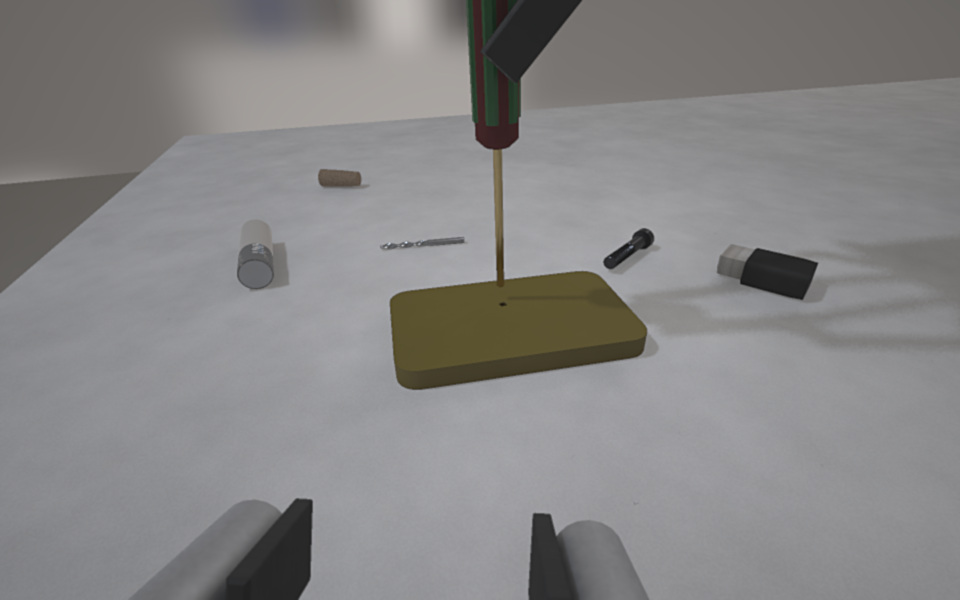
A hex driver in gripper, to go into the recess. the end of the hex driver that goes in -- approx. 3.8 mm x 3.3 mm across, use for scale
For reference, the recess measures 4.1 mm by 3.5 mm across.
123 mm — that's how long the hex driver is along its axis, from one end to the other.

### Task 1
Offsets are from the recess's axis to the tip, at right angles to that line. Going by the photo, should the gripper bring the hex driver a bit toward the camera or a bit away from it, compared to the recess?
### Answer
A bit toward the camera, 4.5 mm.
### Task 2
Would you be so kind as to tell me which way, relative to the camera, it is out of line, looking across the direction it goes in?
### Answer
Away from the camera
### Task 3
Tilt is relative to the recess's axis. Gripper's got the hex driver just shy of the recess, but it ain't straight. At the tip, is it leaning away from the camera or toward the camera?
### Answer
Away
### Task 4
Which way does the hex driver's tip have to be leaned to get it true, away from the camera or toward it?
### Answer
Toward
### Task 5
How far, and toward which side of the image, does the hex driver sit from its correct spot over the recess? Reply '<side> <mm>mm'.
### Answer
left 1.2mm
